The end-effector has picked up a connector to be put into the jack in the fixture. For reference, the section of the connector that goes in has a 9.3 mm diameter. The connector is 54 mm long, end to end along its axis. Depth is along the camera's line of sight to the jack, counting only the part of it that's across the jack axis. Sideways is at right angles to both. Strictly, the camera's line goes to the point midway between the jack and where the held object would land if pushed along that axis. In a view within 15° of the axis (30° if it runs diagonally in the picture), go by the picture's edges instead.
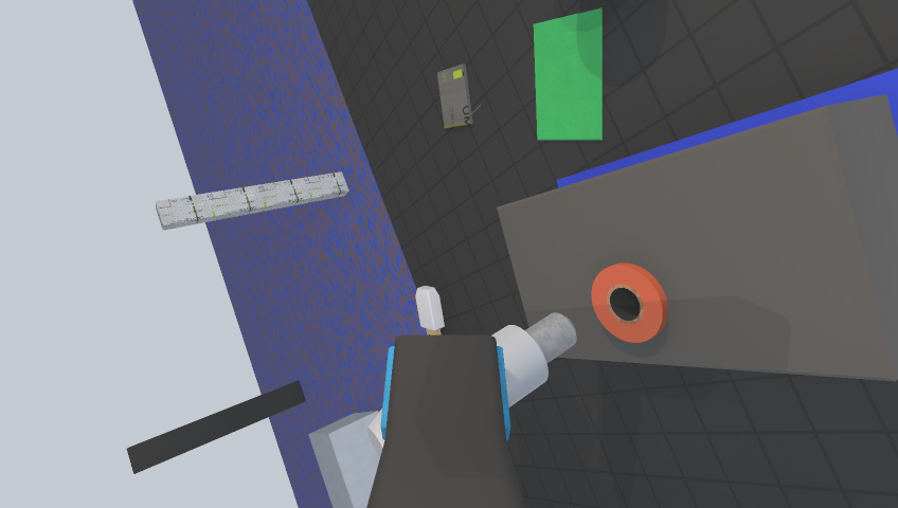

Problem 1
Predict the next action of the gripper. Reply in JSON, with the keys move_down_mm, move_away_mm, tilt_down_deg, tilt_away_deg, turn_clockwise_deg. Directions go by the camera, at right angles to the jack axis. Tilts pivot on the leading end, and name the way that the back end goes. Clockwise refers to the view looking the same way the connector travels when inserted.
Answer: {"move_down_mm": 1.5, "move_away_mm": 2.7, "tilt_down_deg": -6, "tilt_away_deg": -11, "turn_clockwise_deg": 0}
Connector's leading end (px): (566, 326)
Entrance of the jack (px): (624, 304)
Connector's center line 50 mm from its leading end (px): (395, 439)
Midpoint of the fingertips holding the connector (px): (445, 382)
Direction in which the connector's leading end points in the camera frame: [0.81, -0.40, 0.43]
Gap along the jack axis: 26.7 mm
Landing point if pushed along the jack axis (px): (629, 296)
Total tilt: 12°
